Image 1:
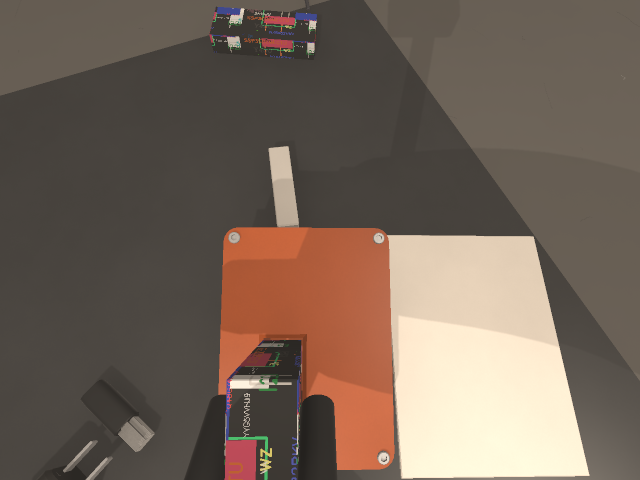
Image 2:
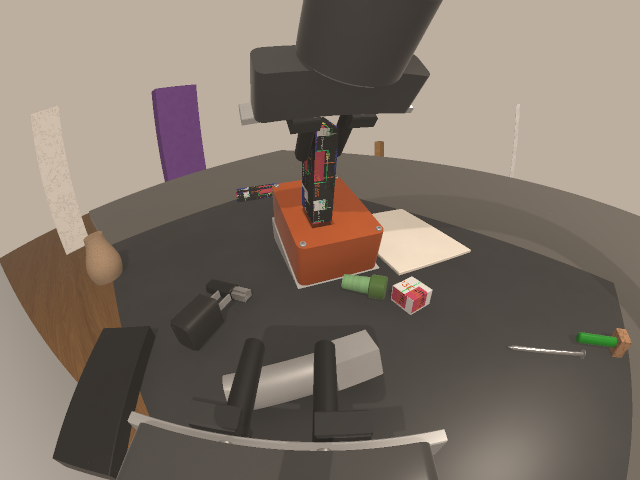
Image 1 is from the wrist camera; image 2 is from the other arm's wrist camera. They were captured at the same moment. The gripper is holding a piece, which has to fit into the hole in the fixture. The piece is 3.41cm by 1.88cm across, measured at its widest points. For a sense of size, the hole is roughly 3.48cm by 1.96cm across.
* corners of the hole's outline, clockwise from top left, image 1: (263, 338), (302, 338), (302, 412), (261, 412)
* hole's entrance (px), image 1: (282, 374)
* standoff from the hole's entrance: 2.4 mm
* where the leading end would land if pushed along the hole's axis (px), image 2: (316, 214)
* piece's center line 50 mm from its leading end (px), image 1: (273, 405)
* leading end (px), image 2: (316, 212)
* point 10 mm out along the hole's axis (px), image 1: (281, 379)
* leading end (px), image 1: (282, 375)
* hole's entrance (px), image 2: (316, 214)
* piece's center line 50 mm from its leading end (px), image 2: (318, 165)

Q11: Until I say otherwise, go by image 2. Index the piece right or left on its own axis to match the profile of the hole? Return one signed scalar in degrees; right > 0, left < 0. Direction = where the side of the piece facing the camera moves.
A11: 0.0
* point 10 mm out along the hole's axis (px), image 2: (316, 206)
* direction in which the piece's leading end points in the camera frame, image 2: [-0.04, 0.76, 0.65]
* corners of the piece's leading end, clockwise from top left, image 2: (301, 205), (319, 202), (331, 221), (312, 224)
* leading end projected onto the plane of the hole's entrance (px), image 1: (282, 374)
